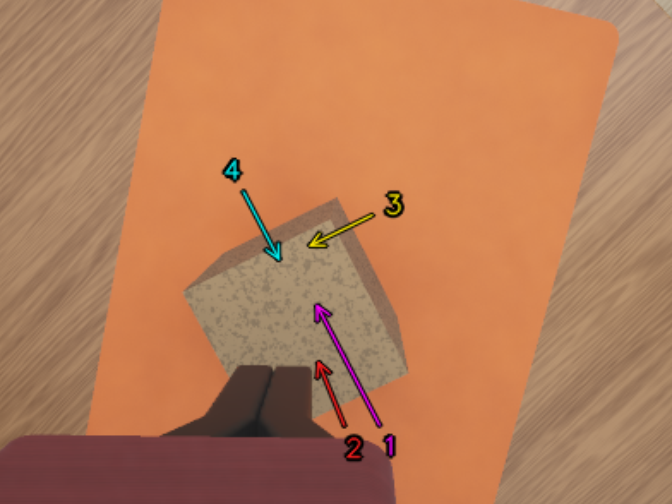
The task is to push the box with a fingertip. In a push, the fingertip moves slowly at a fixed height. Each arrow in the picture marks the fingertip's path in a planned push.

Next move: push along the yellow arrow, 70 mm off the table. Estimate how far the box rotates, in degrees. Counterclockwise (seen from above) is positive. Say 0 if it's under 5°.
19
